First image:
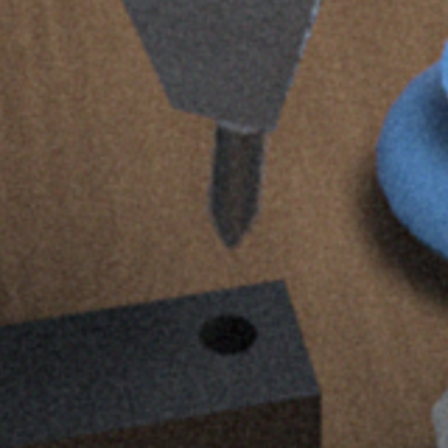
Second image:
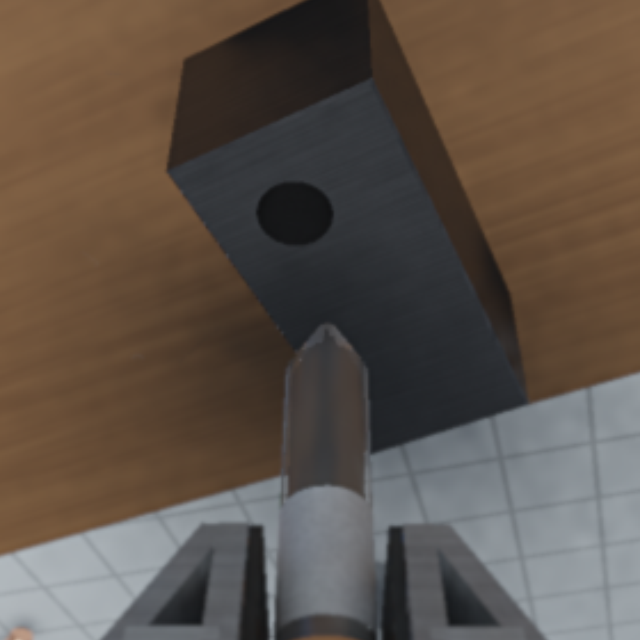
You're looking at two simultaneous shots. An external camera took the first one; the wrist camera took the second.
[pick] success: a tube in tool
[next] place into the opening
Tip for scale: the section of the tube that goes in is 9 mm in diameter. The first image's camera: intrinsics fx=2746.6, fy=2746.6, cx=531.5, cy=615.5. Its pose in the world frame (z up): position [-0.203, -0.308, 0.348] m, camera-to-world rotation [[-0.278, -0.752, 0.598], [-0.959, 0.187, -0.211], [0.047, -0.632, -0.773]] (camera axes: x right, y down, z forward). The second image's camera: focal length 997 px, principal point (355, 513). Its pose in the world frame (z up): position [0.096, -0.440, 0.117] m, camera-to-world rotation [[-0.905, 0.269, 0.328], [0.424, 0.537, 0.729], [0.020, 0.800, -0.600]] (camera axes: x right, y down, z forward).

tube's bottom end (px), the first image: (230, 246)
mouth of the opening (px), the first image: (227, 334)
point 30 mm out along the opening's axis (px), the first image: (221, 206)
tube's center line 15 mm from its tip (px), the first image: (236, 180)
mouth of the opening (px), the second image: (294, 214)
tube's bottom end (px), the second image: (327, 331)
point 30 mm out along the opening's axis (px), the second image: (290, 376)
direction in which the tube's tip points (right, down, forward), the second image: [-0.02, -0.74, 0.68]
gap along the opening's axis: 25.3 mm
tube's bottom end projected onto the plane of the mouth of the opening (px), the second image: (326, 198)
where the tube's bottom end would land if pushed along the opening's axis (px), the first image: (236, 354)

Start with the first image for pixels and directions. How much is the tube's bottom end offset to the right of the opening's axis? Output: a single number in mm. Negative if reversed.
1.2

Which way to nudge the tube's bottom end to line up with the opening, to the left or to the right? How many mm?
1.2 mm left

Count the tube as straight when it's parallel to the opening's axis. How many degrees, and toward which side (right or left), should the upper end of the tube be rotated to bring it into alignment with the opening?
5° to the left

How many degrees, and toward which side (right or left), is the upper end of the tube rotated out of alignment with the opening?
5° to the right

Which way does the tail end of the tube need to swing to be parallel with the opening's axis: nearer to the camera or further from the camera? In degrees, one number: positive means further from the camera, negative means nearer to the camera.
1

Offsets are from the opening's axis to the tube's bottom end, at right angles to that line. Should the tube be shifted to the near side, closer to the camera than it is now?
No

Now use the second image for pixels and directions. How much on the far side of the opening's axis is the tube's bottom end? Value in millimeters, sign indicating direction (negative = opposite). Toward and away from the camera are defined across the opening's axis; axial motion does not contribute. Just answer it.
-2.6
